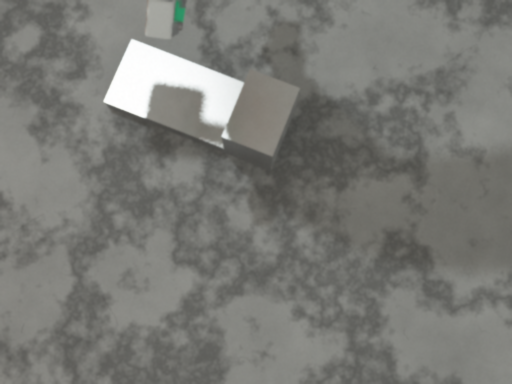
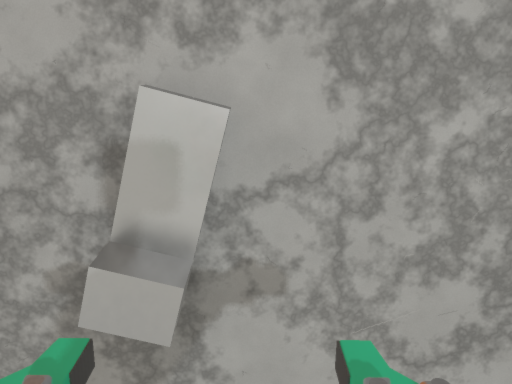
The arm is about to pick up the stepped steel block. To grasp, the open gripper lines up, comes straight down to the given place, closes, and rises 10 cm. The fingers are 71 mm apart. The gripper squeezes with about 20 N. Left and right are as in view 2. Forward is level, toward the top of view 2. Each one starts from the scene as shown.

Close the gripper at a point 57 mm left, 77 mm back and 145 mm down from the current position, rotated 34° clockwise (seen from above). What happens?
A finger hits the stepped steel block on the way in.

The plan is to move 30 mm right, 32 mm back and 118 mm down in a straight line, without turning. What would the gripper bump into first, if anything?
Nothing
